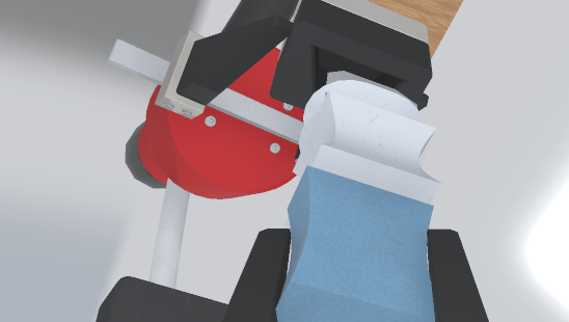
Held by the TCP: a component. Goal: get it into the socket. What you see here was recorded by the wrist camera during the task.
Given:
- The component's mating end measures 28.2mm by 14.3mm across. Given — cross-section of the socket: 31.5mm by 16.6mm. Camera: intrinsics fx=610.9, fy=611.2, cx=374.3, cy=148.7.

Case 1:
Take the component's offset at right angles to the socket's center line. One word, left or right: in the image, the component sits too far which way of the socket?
right

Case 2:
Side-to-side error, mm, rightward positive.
4.8 mm

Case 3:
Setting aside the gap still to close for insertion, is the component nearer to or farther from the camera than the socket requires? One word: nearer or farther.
nearer
